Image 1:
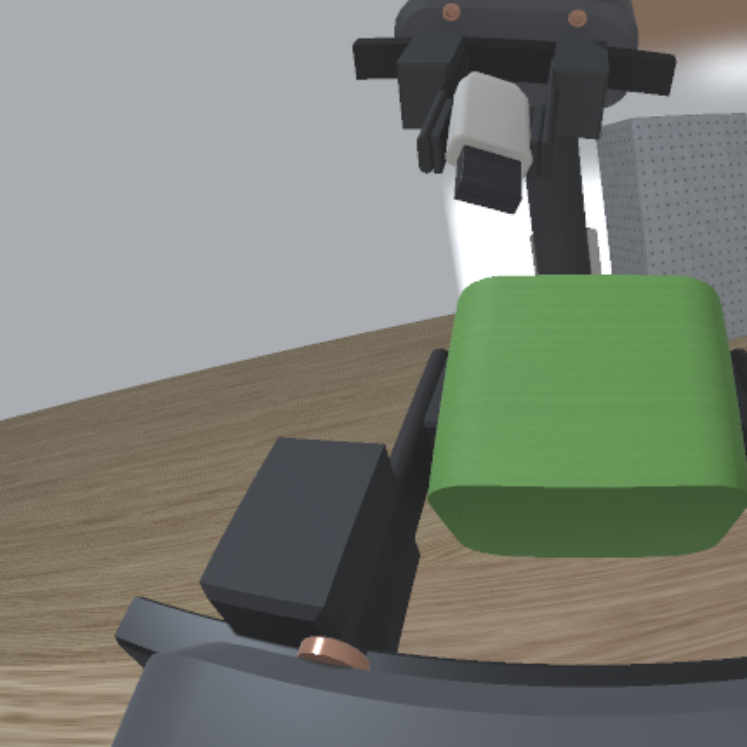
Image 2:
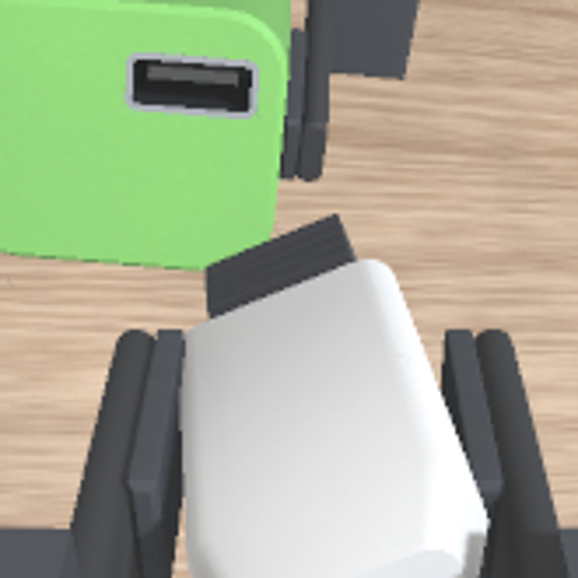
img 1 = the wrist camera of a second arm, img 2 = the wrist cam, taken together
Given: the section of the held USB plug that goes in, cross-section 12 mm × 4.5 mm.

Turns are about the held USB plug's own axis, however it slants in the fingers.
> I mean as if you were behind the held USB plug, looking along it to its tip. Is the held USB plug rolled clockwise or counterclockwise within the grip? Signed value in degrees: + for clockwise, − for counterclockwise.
-21
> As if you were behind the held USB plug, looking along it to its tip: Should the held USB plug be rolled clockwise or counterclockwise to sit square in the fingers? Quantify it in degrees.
Clockwise, 21°
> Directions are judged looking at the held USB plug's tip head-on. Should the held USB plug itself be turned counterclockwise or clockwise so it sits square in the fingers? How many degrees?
Counterclockwise, 21°
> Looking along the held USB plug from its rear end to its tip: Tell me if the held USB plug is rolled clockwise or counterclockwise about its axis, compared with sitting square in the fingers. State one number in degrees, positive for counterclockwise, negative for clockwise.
21
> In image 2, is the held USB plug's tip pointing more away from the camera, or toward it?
Away
